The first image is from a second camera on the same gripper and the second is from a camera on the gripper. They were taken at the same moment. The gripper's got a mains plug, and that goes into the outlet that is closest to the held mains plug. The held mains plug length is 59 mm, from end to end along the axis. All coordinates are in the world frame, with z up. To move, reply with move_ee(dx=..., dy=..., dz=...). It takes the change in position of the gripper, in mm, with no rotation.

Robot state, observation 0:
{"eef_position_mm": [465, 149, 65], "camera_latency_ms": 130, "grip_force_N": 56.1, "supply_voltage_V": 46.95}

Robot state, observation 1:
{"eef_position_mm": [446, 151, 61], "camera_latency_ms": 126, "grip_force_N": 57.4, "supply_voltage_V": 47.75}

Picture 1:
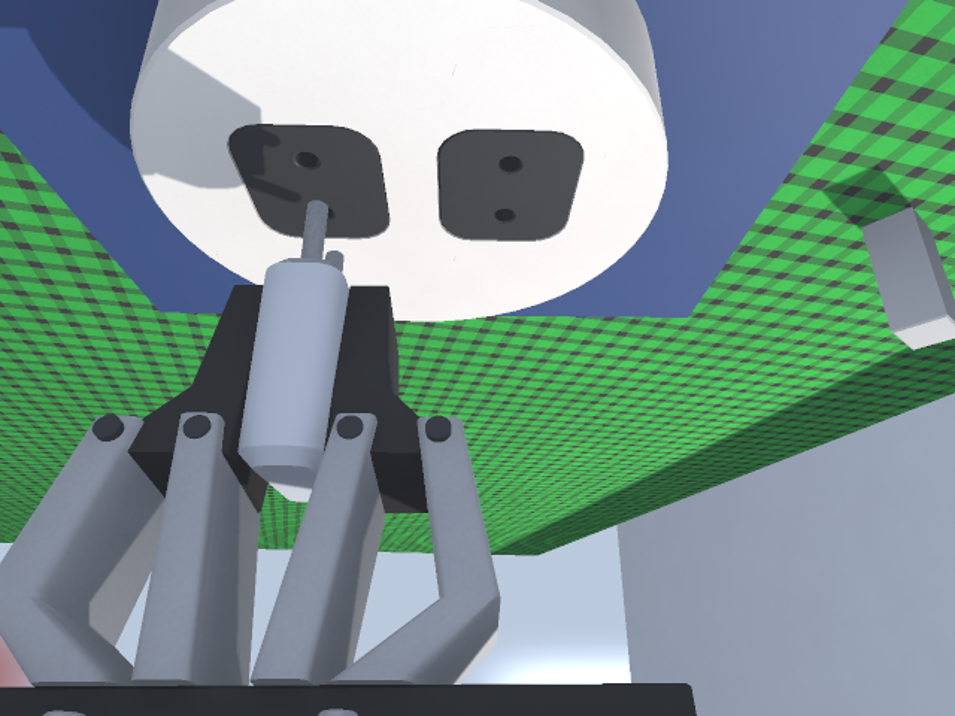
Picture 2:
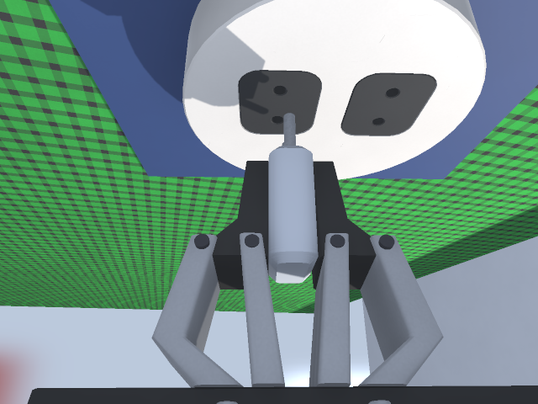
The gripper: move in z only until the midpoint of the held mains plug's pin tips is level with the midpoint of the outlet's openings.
move_ee(dx=0, dy=0, dz=-12)

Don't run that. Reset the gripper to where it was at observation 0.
move_ee(dx=19, dy=-2, dz=4)
